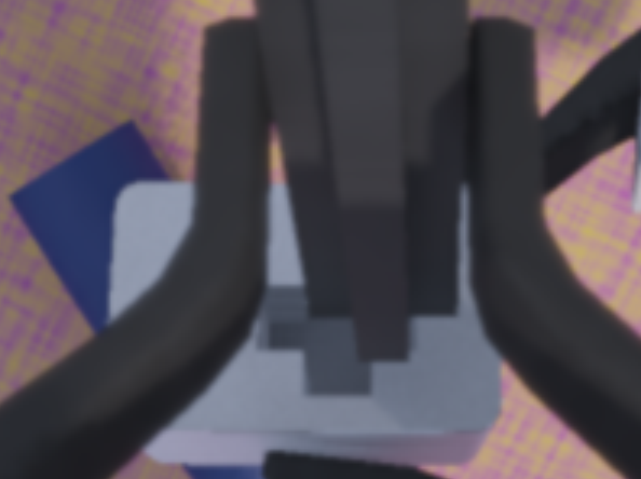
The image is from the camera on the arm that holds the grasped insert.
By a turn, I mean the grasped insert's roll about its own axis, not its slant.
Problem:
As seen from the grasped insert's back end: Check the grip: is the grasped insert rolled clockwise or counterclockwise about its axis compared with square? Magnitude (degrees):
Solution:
0.2° clockwise
